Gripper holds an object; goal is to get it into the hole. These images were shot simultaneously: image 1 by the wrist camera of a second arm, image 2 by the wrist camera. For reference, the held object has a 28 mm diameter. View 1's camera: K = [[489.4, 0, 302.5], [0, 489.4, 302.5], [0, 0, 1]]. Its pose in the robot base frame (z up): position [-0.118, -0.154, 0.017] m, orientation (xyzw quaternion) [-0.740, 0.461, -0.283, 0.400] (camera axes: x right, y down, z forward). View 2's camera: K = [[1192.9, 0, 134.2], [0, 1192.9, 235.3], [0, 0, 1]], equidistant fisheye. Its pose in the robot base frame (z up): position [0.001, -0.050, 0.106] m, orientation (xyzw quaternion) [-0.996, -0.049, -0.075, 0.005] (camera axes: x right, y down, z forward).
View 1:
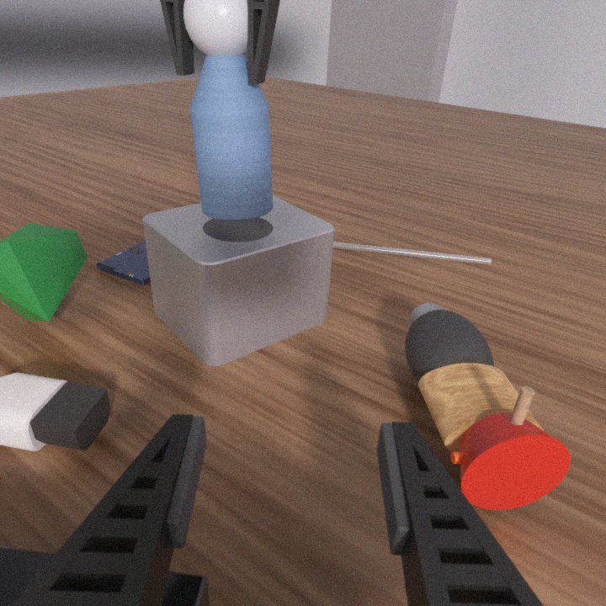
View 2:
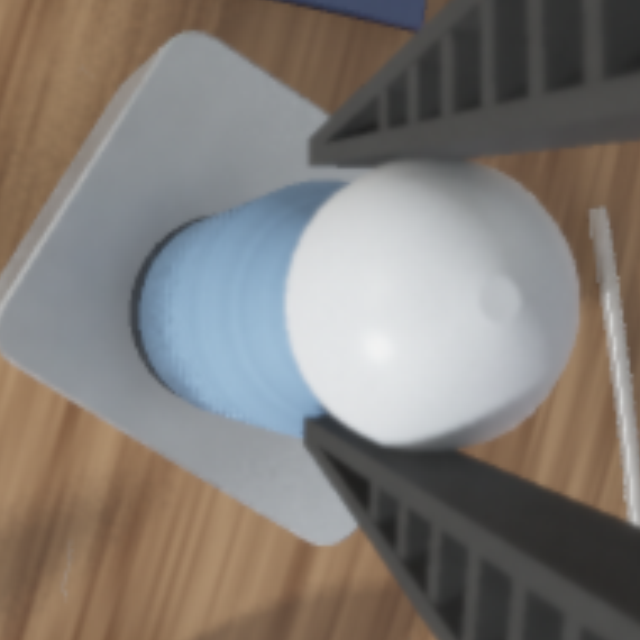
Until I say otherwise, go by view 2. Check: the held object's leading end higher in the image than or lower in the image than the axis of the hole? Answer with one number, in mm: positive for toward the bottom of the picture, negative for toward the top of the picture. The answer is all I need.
0.0

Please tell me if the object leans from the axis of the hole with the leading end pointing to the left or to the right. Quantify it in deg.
left, 1°

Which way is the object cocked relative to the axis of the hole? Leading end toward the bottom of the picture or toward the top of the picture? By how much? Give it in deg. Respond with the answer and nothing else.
down, 4°

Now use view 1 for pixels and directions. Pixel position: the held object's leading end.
[237, 209]

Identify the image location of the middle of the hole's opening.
[238, 227]

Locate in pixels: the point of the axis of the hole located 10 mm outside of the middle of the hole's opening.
[237, 203]

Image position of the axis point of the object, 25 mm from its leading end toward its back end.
[232, 143]

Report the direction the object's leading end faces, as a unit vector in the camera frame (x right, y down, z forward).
[0.01, 0.88, 0.48]

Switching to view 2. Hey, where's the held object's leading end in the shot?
[239, 315]

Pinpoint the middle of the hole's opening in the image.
[226, 311]

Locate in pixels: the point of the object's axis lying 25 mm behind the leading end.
[292, 312]

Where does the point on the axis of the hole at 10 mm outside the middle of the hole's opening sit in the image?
[242, 316]

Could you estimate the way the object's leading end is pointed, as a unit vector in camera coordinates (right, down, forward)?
[-0.17, 0.08, 0.98]

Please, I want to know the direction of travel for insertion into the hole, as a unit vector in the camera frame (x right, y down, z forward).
[-0.15, 0.00, 0.99]

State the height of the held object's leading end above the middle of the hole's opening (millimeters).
7.8 mm

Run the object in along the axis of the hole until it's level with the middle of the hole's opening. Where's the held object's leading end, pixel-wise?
[226, 311]

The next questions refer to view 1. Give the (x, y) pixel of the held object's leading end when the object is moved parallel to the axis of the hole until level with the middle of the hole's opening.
[238, 227]

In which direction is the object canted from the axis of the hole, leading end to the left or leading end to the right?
right

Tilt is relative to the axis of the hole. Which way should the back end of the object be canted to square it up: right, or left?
It should be canted right.
